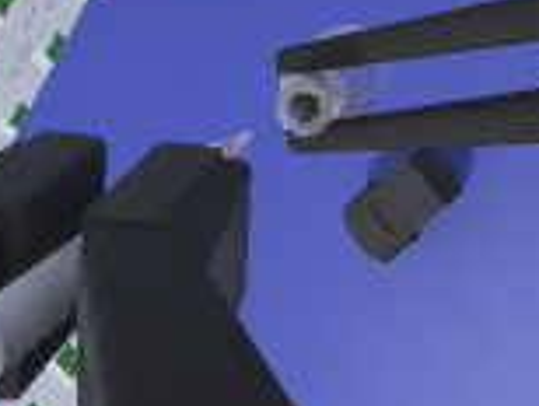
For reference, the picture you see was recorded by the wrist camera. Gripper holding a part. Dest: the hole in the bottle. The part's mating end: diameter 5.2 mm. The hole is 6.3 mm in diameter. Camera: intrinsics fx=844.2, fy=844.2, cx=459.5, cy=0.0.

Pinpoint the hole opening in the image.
(304, 108)
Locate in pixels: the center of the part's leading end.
(248, 133)
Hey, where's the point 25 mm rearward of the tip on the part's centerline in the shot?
(206, 167)
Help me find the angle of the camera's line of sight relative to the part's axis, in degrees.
18
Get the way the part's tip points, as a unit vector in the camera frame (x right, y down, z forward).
[0.00, -0.04, 1.00]
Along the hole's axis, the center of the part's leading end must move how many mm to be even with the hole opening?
Unclear when looking along the axis: probably 0 to 16 mm. A side view would help.
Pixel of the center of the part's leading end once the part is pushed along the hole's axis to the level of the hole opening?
(263, 121)
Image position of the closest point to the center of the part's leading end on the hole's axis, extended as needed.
(292, 119)
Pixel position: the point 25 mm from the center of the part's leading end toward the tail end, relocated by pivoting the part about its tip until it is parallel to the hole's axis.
(206, 167)
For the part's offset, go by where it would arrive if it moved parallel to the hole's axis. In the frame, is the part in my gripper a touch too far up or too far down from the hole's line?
down
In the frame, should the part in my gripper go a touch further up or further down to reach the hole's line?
up
